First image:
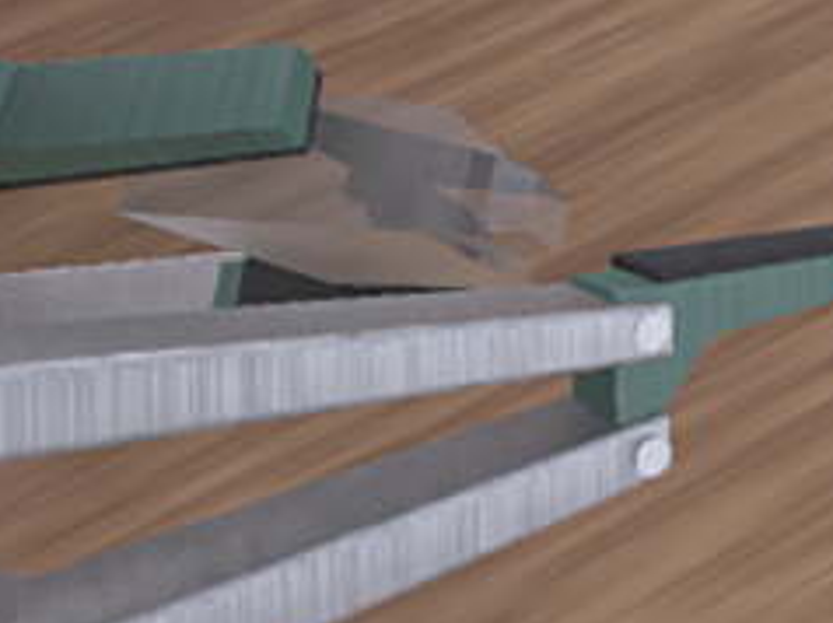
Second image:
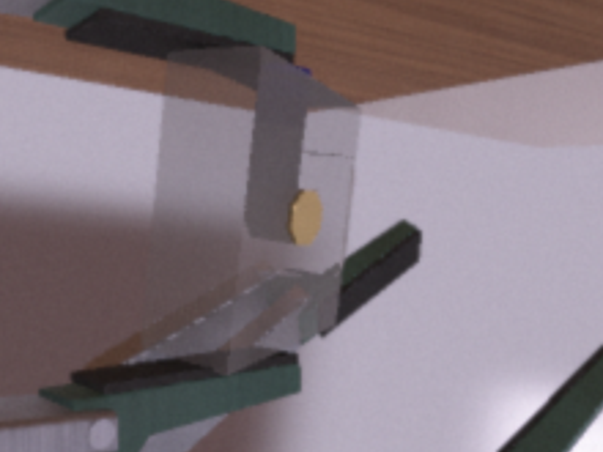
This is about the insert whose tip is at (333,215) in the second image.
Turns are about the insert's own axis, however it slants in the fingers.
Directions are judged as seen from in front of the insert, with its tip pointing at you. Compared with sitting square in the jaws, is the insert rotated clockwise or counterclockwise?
counterclockwise

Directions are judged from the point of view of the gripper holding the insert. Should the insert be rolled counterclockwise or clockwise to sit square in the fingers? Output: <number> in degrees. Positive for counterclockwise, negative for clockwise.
9

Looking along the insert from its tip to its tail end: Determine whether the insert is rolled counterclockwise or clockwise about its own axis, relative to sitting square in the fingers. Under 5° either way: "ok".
counterclockwise

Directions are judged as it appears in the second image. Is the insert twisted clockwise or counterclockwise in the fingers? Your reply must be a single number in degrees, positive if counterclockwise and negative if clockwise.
-9
